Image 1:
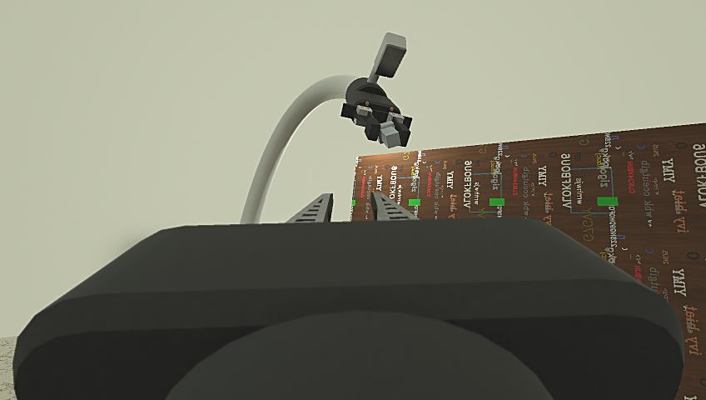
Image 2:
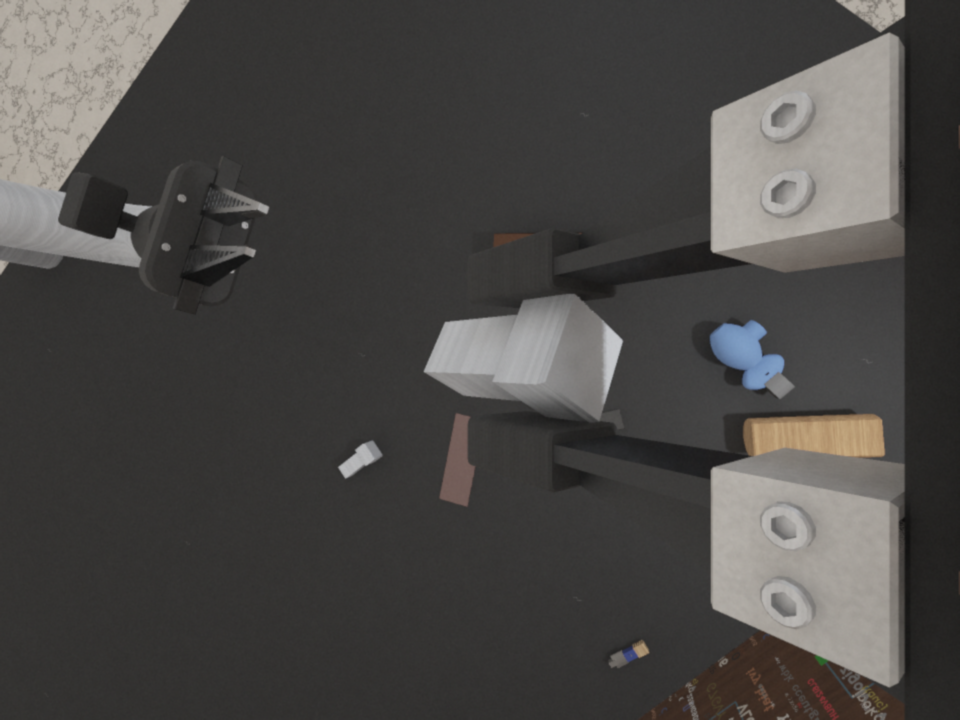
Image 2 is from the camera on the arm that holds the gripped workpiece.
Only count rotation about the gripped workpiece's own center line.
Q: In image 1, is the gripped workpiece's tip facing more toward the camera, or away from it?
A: toward
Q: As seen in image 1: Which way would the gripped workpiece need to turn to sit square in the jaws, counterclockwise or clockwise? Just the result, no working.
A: clockwise
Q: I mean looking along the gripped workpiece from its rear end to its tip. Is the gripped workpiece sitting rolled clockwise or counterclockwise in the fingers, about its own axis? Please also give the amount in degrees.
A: clockwise, 27°
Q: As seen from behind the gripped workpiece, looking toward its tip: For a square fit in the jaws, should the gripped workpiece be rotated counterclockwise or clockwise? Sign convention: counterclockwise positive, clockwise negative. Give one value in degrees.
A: 27
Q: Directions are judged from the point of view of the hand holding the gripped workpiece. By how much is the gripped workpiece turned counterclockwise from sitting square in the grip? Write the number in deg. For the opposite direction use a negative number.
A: -27
